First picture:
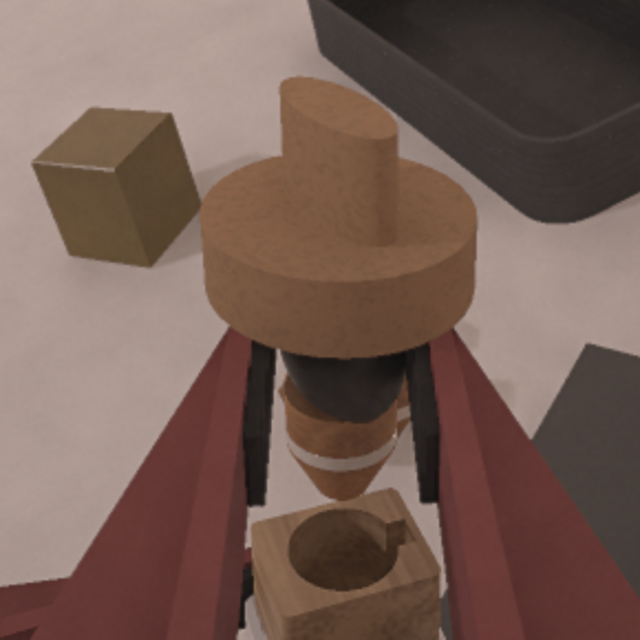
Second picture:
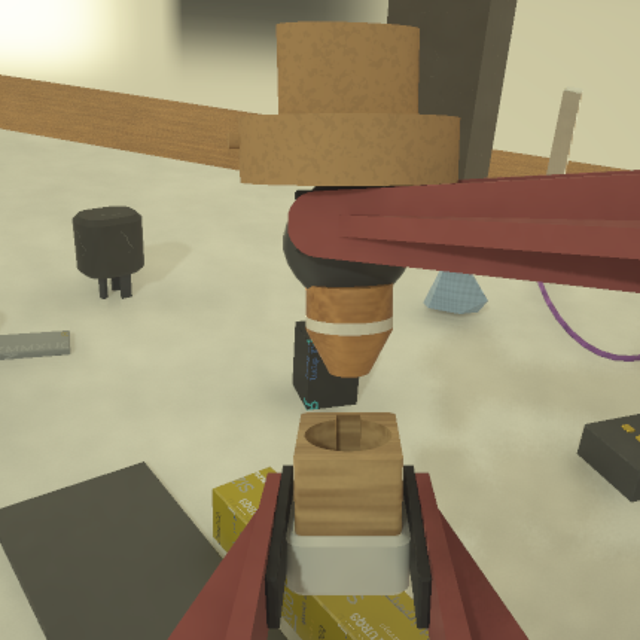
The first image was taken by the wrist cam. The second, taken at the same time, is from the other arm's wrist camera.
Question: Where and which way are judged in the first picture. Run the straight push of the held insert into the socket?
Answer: Not yet. Turn the held insert 12° clockwise, as seen from its tail end. Then slide it straight in.
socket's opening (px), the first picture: [343, 547]
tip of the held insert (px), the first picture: [342, 482]
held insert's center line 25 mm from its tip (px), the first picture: [339, 320]
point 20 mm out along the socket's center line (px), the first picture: [340, 427]
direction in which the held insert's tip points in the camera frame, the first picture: [0.01, 0.93, 0.38]
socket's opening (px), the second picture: [348, 434]
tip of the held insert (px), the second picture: [349, 371]
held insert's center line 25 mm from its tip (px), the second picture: [349, 220]
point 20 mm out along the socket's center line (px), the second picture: [348, 320]
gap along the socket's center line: 11 mm
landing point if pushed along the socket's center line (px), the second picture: [349, 434]
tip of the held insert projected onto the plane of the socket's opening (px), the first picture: [343, 548]
